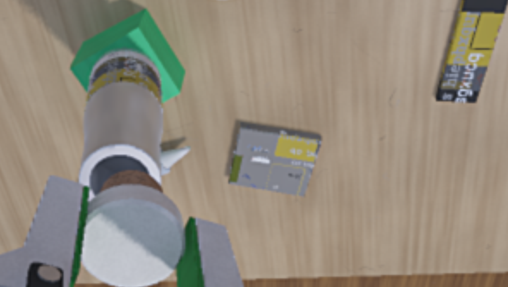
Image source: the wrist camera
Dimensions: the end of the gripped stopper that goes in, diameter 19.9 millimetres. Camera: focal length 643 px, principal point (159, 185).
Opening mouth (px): (120, 181)
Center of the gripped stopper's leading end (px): (131, 198)
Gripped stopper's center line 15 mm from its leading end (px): (131, 227)
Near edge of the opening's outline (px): (121, 154)
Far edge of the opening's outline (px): (119, 207)
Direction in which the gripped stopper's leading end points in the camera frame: [-0.03, -0.51, 0.86]
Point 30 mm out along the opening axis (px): (117, 235)
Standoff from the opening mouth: 29.0 mm
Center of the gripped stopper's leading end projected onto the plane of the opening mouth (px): (133, 149)

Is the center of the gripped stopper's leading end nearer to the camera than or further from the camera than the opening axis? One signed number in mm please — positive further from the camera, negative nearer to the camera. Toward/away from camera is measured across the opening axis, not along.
-12.6

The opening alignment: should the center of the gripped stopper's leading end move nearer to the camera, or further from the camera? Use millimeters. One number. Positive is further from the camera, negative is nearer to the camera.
12.6

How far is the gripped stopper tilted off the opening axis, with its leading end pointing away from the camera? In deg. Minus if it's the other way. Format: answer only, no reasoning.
2
